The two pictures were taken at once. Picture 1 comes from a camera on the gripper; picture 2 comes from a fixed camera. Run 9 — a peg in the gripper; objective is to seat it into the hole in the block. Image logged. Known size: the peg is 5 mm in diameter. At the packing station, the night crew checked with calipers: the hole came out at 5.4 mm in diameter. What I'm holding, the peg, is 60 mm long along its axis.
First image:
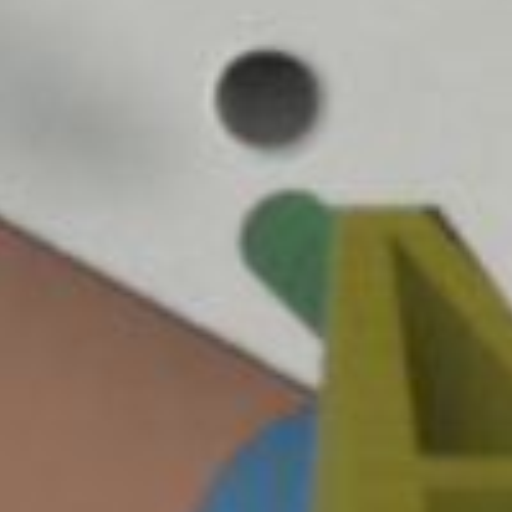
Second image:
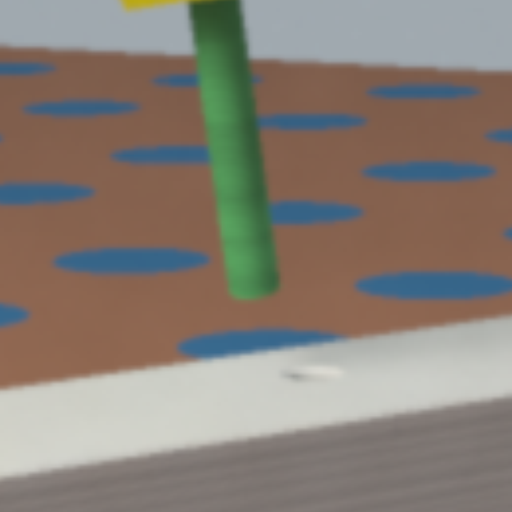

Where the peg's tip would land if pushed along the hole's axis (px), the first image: (291, 205)
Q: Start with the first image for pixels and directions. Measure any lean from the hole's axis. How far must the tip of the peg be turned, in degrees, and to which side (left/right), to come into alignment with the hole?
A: 14 degrees, right
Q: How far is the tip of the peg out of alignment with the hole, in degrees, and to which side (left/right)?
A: 14 degrees, left
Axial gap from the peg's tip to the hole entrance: 8.2 mm
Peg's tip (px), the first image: (289, 239)
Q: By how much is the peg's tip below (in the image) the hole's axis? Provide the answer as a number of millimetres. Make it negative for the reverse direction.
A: 5.5
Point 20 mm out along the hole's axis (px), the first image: (259, 175)
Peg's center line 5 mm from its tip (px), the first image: (315, 262)
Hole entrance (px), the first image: (266, 100)
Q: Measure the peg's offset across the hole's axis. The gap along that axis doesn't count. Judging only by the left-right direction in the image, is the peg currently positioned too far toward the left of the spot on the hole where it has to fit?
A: No
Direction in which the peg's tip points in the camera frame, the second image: [0.12, 0.91, 0.41]
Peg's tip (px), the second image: (255, 288)
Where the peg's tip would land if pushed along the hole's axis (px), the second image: (256, 371)
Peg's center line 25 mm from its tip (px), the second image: (220, 46)
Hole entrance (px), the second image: (311, 373)
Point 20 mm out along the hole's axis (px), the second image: (310, 170)
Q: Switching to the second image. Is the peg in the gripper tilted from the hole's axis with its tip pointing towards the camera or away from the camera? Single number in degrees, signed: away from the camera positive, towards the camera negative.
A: 12
